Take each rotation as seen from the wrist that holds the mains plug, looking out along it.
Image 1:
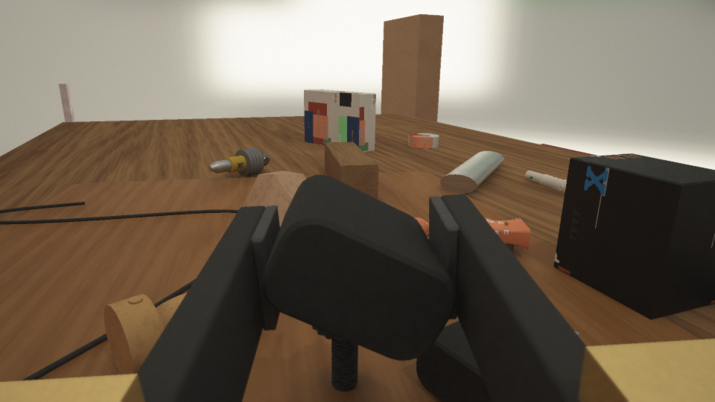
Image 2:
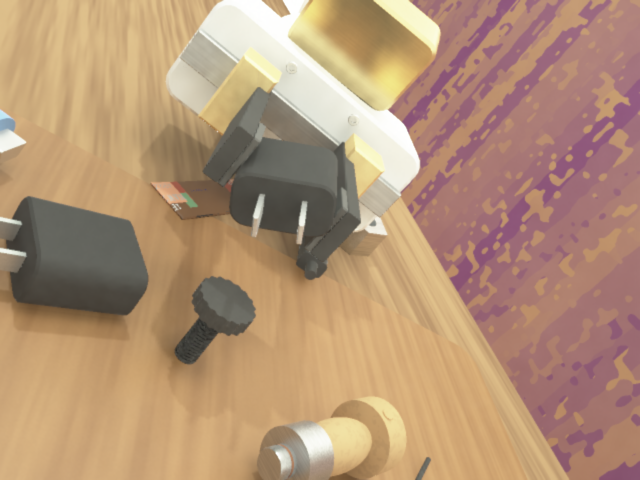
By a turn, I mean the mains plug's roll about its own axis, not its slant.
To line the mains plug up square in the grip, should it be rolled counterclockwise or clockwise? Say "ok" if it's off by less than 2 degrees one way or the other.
counterclockwise
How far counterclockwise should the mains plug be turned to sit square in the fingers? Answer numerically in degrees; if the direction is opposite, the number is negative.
30
